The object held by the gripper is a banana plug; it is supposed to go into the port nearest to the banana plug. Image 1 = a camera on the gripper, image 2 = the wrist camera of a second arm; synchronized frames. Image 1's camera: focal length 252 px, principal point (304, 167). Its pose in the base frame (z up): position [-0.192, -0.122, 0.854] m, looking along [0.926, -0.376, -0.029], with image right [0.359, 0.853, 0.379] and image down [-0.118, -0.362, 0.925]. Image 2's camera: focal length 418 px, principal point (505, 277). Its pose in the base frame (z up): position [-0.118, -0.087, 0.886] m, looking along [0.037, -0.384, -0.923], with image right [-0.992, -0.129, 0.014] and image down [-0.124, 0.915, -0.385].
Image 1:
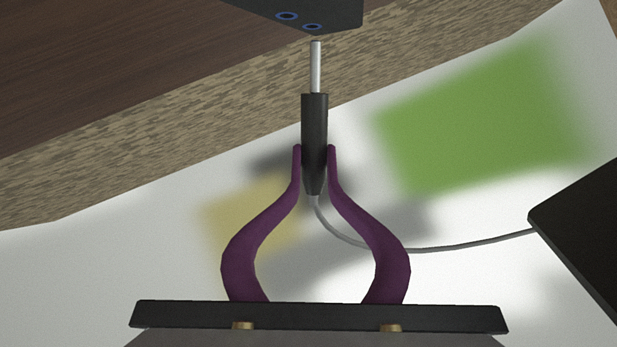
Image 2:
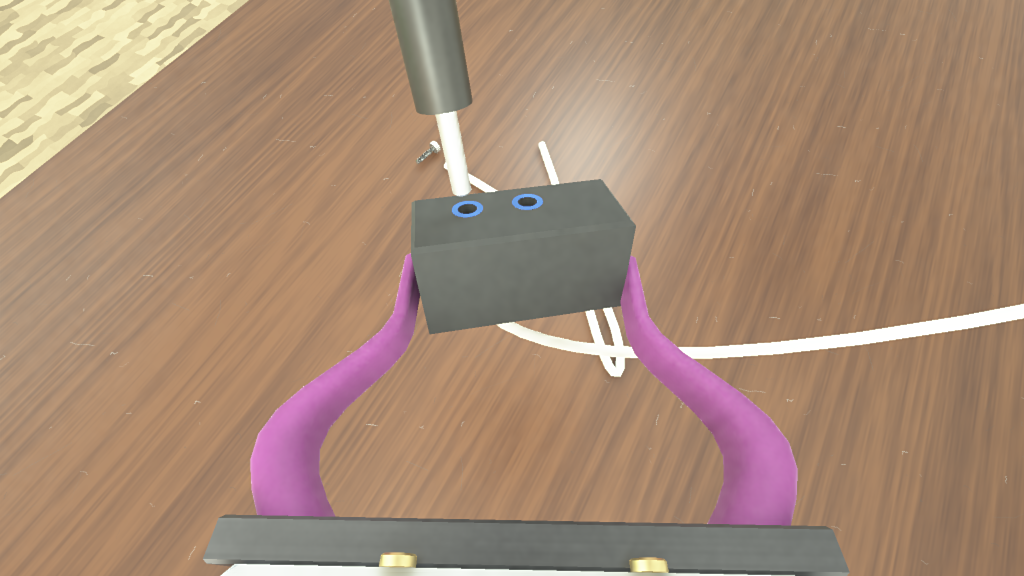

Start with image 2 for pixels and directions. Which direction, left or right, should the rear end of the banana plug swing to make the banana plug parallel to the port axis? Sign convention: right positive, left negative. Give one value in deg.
5

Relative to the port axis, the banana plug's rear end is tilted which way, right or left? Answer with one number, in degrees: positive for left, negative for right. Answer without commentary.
5

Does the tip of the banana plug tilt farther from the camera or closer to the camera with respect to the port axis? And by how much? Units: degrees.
closer, 3 degrees

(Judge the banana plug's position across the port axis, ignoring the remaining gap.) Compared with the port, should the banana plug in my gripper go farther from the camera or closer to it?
It should go farther from the camera.
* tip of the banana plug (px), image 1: (315, 40)
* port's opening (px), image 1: (312, 26)
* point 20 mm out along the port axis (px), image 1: (311, 86)
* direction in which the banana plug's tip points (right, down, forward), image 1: [0.00, -0.94, -0.33]
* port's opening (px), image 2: (467, 208)
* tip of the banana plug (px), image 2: (462, 193)
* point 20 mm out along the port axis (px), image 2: (457, 117)
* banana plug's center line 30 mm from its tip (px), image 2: (429, 31)
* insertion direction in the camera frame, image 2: [0.04, 0.76, 0.65]
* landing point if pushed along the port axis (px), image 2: (464, 211)
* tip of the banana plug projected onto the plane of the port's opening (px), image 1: (315, 26)

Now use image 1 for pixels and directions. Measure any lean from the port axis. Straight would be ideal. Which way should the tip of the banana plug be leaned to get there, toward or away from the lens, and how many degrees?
Away from the lens, 5°

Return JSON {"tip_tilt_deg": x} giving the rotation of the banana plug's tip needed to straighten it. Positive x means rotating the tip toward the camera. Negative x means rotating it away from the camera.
{"tip_tilt_deg": -5}
